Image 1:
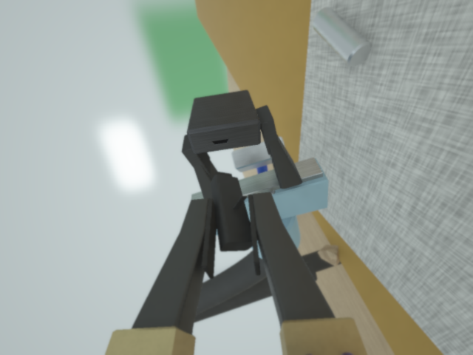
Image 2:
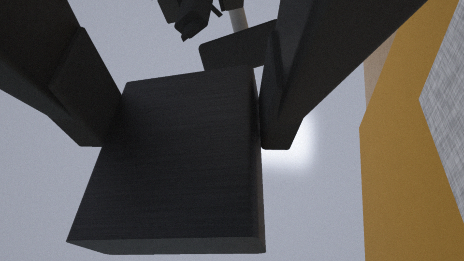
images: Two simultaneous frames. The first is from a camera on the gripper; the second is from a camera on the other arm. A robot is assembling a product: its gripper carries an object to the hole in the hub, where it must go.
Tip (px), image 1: [222, 173]
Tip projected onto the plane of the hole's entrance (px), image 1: [221, 147]
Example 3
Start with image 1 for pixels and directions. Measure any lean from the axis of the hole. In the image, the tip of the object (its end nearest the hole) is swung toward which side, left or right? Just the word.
left
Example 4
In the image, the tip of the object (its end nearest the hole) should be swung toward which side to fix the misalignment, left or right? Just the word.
right
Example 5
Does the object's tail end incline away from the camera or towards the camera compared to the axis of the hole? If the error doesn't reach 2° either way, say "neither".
Away
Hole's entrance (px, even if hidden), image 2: [184, 86]
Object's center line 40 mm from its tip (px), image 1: [237, 246]
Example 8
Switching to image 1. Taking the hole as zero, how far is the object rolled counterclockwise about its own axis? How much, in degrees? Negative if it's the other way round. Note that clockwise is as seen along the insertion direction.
-30.7
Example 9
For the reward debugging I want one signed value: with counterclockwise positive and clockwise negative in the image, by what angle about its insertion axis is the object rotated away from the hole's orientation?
-30.7°
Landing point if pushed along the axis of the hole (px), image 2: [179, 77]
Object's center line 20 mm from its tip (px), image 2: [196, 2]
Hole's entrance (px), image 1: [220, 142]
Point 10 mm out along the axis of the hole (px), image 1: [221, 151]
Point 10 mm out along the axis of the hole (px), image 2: [187, 67]
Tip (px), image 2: [188, 35]
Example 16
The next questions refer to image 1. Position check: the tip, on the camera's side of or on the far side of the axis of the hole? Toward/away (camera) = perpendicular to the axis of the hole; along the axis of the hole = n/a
Far side
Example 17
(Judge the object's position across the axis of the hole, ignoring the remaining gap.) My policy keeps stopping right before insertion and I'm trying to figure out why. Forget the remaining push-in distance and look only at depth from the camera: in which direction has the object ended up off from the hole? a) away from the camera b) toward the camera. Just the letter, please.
a
